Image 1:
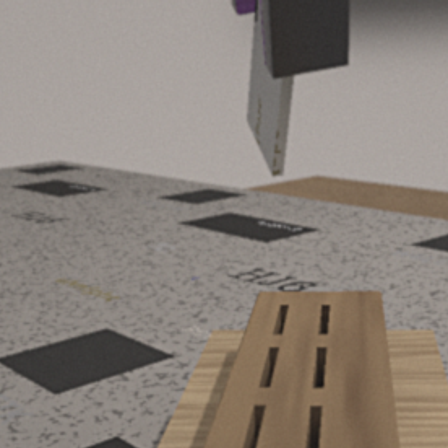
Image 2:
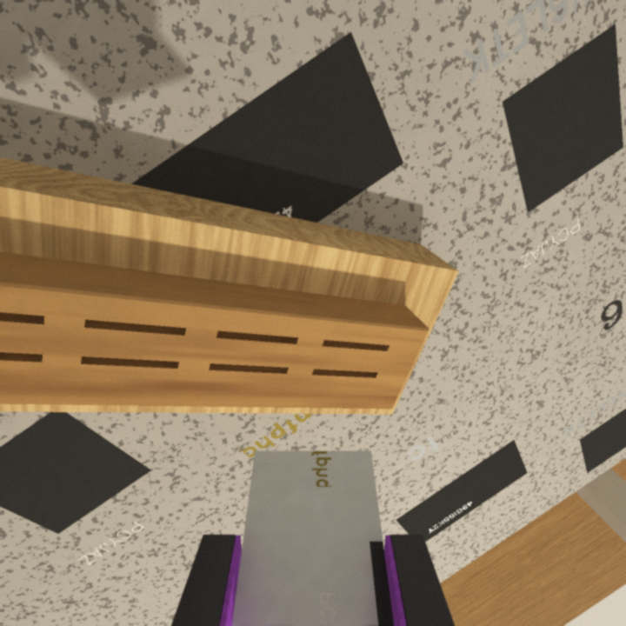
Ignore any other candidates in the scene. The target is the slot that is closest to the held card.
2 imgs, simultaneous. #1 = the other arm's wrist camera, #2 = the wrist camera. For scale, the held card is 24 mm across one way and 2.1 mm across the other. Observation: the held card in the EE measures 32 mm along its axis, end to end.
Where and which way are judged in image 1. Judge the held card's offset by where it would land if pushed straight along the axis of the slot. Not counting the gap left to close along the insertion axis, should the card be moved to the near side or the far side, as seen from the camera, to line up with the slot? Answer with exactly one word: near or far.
near

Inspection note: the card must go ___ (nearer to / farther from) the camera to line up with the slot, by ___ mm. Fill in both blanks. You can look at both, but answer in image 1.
Nearer to, 1 mm

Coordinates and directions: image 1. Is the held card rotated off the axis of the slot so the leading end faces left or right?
Left
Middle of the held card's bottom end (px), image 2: (313, 453)
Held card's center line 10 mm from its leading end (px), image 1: (268, 95)
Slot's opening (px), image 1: (269, 366)

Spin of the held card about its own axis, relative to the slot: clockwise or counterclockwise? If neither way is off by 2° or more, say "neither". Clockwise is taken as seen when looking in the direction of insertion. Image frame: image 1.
Counterclockwise

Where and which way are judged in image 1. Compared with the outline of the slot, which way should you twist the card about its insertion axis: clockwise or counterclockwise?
Twist it clockwise.
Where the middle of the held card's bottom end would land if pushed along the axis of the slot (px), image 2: (262, 338)
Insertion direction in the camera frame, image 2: [-0.33, -0.49, 0.81]
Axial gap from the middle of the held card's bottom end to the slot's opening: 45 mm

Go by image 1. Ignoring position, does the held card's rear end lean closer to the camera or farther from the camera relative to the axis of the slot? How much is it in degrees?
18° closer

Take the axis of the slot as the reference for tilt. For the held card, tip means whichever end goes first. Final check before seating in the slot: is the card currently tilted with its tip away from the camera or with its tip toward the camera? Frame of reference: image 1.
It is tilted with its tip 18° away from the camera.
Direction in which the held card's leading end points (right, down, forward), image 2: [0.00, -0.56, 0.83]
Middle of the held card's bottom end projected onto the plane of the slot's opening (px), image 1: (270, 364)
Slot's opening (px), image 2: (258, 337)
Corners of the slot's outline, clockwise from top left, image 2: (217, 330), (298, 337), (296, 344), (216, 338)
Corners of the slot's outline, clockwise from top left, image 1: (269, 347), (279, 347), (270, 388), (258, 387)
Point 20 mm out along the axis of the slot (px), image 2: (277, 380)
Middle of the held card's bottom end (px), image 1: (263, 147)
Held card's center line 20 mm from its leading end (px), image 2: (313, 548)
